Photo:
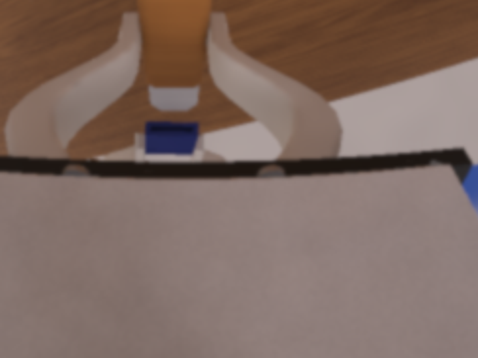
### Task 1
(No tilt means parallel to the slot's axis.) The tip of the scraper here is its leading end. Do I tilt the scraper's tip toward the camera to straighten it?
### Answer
Yes.
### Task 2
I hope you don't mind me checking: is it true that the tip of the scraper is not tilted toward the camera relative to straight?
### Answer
Yes
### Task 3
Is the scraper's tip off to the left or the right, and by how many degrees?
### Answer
The right, 3°
